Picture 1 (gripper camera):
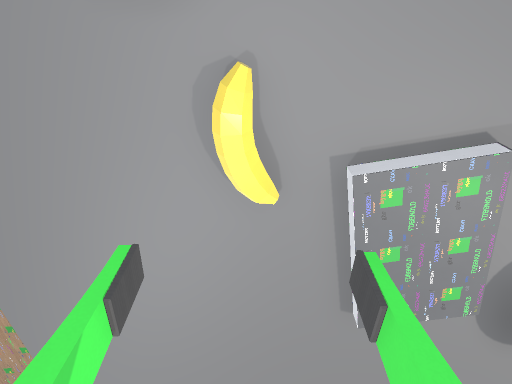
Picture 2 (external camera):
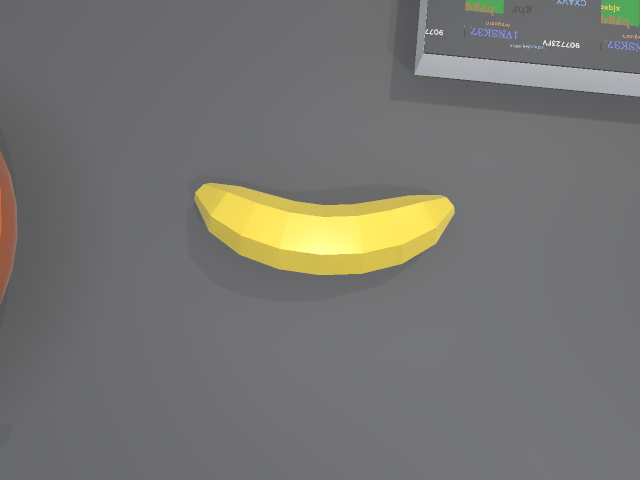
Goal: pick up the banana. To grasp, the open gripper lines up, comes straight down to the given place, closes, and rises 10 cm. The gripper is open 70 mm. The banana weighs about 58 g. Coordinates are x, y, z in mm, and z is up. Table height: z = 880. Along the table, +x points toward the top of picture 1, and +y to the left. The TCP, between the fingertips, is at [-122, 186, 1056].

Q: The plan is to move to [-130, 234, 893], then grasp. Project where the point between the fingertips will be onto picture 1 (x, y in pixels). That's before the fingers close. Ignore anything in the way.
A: [190, 129]

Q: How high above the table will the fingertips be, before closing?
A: 13 mm

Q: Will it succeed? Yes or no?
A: No
